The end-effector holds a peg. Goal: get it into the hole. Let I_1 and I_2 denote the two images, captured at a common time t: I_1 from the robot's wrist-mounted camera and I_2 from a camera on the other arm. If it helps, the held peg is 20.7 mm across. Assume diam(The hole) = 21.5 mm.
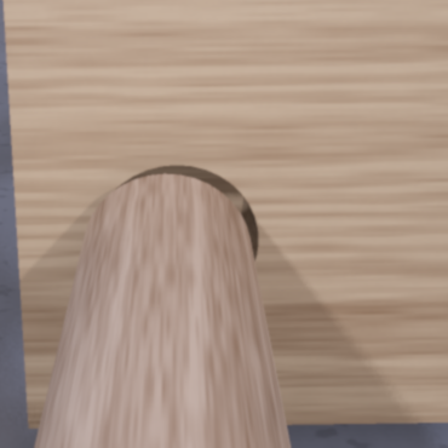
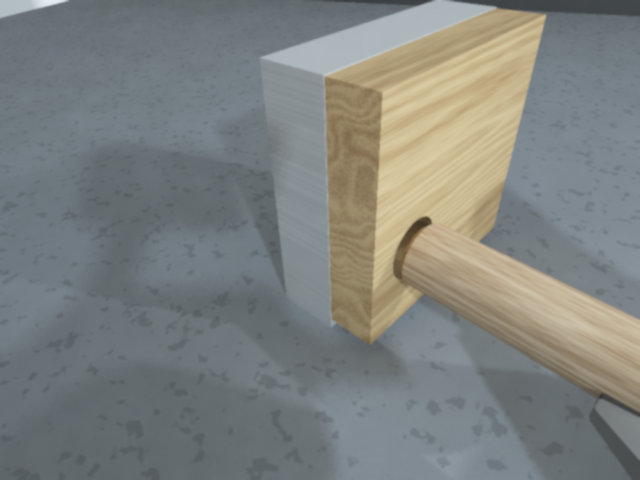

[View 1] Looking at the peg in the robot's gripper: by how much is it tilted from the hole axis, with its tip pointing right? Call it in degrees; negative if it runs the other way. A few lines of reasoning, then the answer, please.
Tip at x=166, y=245
30 mm back along its center line: x=163, y=386
If it were straight, that would be at x=182, y=385
The difference has a component of 18.6 px left
At about 10.84 px/mm, that's 18.6 / 10.84 = 1.7 mm
Its tail end leans asin(1.7 / 30) = 3° that way, so its tip points right
=> 3

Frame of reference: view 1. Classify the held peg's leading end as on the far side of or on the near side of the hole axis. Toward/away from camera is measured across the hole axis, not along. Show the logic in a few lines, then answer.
View 1: tip at x=166, y=245, hole at x=175, y=243
View 2: tip at x=418, y=251, hole at x=413, y=248
Let g be the gap along the axis, d the offset away from view 1's camera, and s the offset to the right in view 1
s ≈ -1.1 mm
In view 1 it looks 0.1 mm out along the axis: 0.43 g + 0.9 d + 0.01 s = 0.1
In view 2 it looks 1.7 mm out along the axis: 0.92 g + 0.3 d + 0.26 s = 1.7
Solving: g = 2.5 mm, d = -1.1 mm
=> Near side

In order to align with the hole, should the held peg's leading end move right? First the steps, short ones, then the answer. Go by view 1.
Tip at x=166, y=245, hole at x=175, y=243
Gap along the axis ≈ 2.6 mm
Pushed straight in, it lands at x=165, y=236
Its miss has a component of 8.6 px left
Scale that way ≈ 7.79 px/mm
Offset = 8.6 / 7.79 = 1.1 mm
=> Yes
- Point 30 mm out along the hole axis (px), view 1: x=193, y=378
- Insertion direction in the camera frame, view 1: [-0.01, -0.34, 0.94]
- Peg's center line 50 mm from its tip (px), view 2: x=586, y=342
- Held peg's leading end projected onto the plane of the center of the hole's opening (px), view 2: x=411, y=247

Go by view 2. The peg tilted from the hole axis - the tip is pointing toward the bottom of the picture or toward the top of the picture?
Up

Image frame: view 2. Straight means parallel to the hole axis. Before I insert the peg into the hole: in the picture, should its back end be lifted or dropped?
Lifted

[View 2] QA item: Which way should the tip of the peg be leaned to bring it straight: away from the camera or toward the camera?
The tip should be leaned 2° toward the camera.

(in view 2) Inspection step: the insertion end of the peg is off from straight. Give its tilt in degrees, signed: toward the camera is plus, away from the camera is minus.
-2°
